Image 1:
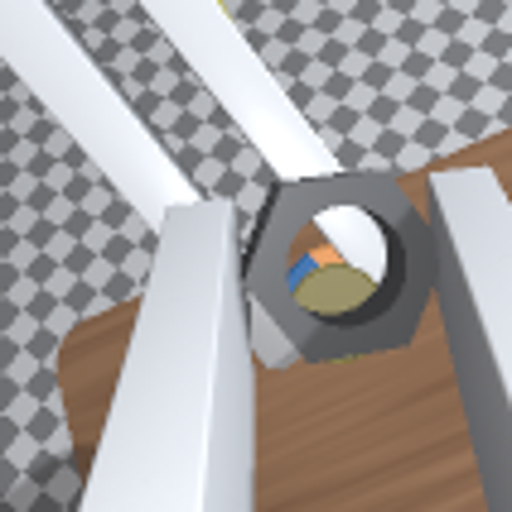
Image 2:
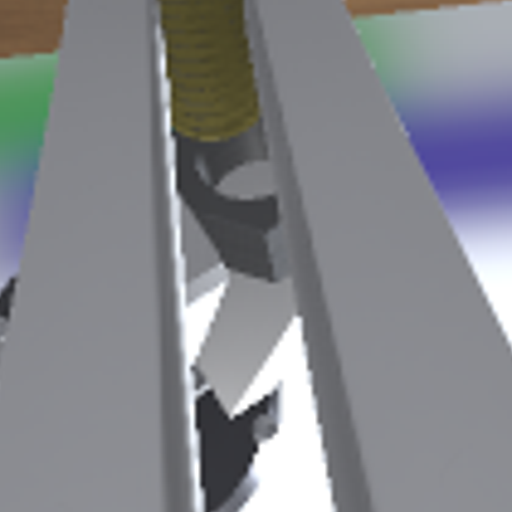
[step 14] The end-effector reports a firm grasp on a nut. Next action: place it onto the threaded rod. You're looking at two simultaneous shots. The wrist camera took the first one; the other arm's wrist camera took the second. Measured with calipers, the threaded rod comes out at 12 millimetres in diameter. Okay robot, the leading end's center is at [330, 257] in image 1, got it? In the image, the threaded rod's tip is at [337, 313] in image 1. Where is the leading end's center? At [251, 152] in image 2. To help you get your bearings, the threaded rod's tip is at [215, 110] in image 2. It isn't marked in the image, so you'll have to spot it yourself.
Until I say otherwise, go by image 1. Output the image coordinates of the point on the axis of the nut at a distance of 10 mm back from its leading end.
[347, 266]
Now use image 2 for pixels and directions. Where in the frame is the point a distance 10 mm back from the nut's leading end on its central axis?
[262, 202]
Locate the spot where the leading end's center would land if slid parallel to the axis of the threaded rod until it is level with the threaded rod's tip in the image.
[249, 137]
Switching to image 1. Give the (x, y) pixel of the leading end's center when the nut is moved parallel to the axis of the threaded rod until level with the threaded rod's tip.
[331, 257]
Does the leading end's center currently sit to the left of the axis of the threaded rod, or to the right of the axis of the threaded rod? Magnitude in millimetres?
Left, 0.8 mm
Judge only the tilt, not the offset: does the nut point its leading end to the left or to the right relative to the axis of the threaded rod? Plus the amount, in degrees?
Left, 10.2°
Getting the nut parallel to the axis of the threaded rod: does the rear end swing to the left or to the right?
Left
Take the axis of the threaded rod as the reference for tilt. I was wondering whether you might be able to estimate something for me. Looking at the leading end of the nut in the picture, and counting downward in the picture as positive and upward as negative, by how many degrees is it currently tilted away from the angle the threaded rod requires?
-6.2°
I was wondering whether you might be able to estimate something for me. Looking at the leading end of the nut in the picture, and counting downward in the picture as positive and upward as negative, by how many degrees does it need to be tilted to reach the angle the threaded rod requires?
+6.2°
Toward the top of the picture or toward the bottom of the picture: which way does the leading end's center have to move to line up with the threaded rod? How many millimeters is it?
Down, 6.6 mm
